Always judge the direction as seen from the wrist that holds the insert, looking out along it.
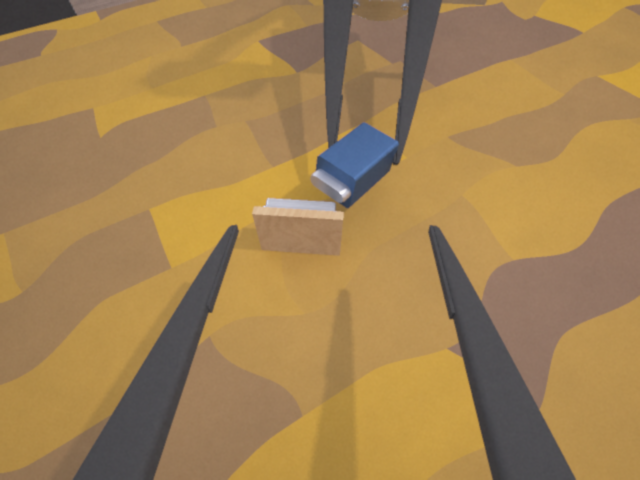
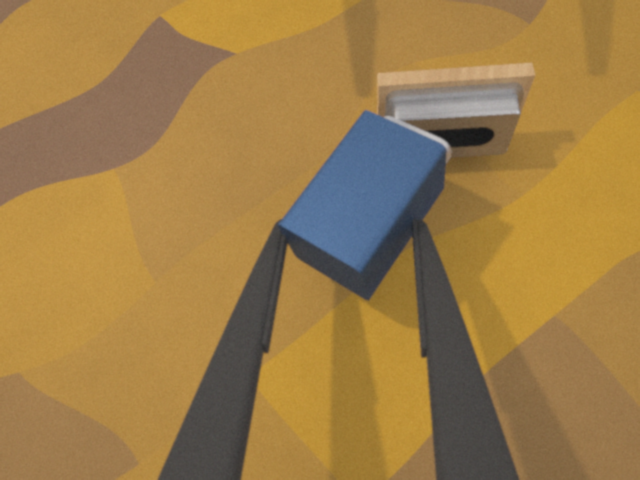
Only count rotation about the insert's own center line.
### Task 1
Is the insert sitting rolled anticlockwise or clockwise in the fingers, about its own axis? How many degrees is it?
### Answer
6 deg anticlockwise
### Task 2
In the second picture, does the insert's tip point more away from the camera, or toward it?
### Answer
away
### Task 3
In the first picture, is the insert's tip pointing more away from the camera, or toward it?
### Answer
toward
